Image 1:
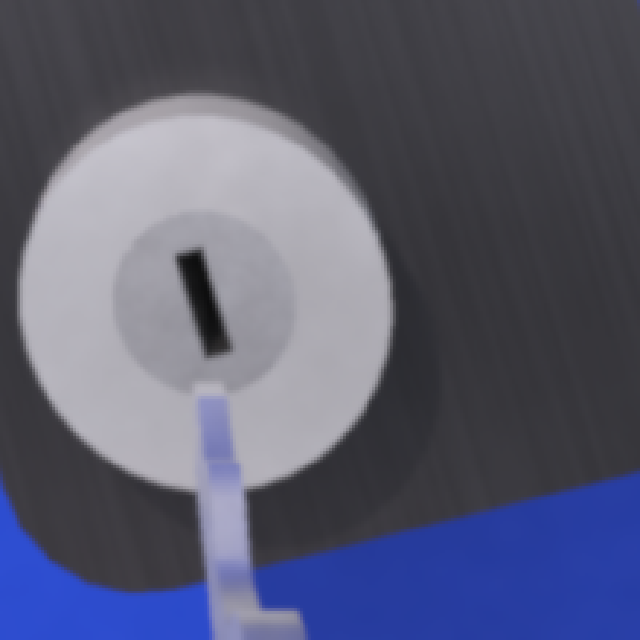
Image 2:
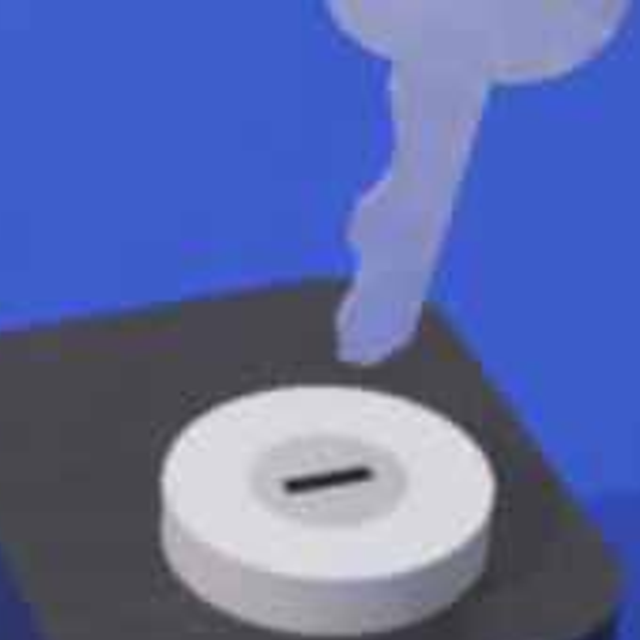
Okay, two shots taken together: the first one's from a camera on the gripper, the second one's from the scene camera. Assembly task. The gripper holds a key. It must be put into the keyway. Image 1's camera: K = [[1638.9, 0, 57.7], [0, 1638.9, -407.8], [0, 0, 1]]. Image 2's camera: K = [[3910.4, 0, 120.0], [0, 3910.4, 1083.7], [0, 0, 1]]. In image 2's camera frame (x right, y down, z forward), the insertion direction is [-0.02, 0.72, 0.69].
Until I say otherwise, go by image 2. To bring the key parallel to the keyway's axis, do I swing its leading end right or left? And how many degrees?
12° right

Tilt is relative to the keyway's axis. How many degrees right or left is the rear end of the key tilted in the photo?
12° right.

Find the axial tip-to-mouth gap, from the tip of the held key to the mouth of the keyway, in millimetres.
12.1

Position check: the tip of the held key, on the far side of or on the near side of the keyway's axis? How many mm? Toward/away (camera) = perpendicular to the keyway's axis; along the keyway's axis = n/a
0.5 mm to the far side

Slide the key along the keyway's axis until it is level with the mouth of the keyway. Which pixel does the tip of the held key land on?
(346, 478)

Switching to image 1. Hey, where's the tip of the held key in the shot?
(207, 397)

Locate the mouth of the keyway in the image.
(203, 302)

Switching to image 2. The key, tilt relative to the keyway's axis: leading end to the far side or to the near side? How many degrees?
7° to the near side

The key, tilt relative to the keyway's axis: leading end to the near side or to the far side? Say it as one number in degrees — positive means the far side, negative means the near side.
-7

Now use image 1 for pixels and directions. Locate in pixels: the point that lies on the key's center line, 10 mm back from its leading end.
(221, 505)

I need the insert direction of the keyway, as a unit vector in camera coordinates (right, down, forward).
[0.09, 0.03, 1.00]

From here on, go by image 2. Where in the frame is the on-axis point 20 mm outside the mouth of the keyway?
(341, 277)

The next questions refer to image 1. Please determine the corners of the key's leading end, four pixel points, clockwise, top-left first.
(193, 382), (222, 382), (221, 413), (192, 413)

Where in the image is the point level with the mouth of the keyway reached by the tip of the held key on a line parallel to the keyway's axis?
(208, 324)

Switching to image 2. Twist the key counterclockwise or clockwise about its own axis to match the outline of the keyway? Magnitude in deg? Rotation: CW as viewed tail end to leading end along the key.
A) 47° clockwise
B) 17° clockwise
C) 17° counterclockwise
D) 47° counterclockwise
C

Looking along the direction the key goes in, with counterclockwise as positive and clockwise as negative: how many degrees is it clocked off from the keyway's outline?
-17°

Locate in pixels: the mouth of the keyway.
(328, 480)

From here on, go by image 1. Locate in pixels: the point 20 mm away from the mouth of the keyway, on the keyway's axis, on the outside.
(201, 429)

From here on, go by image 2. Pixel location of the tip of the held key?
(355, 357)

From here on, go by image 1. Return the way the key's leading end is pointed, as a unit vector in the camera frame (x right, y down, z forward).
[0.00, -0.19, 0.98]

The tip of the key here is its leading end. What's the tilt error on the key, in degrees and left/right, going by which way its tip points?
6° left

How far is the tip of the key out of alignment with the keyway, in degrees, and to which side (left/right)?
6 degrees, left
